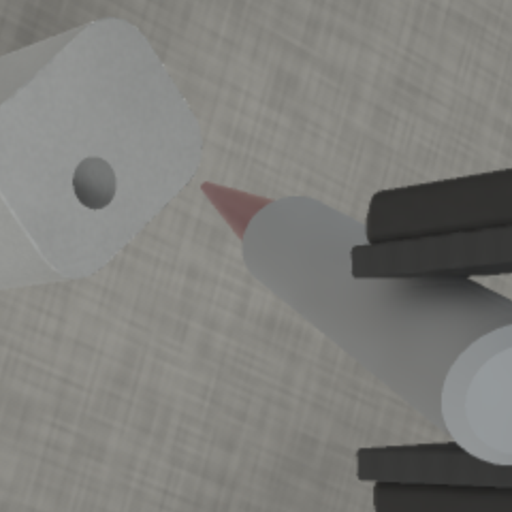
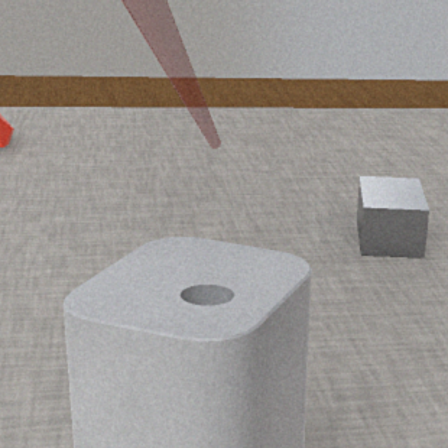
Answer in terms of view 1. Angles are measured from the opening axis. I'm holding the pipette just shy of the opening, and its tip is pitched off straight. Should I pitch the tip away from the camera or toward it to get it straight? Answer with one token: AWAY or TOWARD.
TOWARD
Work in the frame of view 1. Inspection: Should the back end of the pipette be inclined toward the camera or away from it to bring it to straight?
The back end should be inclined 33.9° away from the camera.
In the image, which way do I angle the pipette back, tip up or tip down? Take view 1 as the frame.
Tip down
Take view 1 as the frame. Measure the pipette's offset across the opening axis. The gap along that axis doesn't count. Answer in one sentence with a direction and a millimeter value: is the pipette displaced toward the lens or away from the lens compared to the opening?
It is displaced 1 mm toward the lens.
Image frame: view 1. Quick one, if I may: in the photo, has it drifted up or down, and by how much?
Down, 3 mm
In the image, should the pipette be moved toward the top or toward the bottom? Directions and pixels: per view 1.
Top
